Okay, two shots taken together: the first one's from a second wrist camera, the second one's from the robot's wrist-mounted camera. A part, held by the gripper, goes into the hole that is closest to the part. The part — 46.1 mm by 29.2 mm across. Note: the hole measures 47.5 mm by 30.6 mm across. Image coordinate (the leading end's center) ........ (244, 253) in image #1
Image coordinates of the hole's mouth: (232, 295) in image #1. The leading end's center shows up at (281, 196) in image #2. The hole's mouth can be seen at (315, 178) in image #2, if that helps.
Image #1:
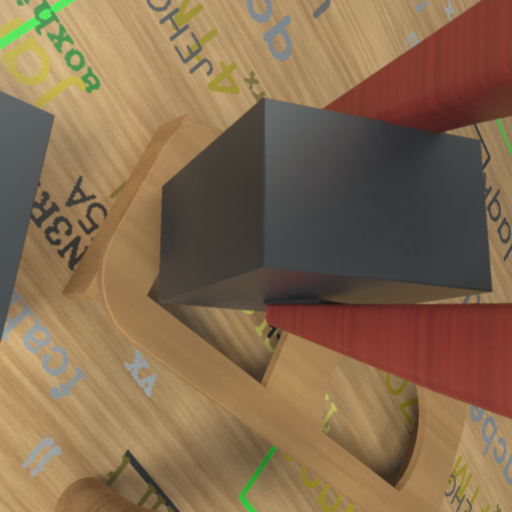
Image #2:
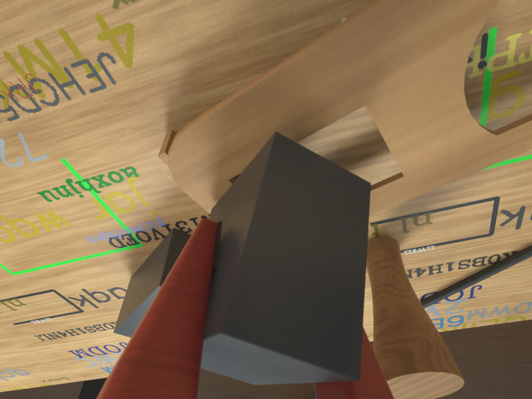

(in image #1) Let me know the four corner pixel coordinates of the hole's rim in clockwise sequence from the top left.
(198, 197), (304, 295), (265, 387), (146, 295)

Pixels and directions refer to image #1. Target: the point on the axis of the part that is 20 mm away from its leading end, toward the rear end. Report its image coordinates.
(289, 235)

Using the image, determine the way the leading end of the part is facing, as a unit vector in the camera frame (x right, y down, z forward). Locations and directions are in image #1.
[-0.27, 0.16, 0.95]

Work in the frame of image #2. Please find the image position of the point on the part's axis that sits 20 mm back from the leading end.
(267, 255)

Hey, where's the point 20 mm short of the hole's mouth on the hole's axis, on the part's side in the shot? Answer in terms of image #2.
(322, 224)

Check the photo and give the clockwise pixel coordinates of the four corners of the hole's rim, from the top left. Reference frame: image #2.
(228, 180), (365, 105), (404, 176), (279, 231)

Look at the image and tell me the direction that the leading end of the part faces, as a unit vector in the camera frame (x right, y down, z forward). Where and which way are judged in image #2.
[0.21, -0.80, 0.56]

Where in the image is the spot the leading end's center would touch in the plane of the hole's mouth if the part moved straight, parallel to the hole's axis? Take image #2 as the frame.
(280, 177)

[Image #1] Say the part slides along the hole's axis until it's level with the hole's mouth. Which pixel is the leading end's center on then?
(220, 256)

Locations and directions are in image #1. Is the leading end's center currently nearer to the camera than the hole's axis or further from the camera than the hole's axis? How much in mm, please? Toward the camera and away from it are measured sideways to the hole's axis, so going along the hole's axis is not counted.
nearer, 3 mm

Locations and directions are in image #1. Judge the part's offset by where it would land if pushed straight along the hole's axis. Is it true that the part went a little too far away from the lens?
No

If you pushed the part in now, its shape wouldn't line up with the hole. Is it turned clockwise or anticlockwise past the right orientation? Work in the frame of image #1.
It's turned anticlockwise past it.

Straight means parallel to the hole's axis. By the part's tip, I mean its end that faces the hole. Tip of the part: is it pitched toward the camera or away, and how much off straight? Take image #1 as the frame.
Away, 14°

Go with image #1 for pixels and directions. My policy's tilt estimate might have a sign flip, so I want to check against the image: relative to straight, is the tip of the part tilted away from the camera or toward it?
The tip is tilted away from the camera.

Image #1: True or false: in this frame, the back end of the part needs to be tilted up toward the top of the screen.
False

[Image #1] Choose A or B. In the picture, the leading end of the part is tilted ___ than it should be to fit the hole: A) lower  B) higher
A
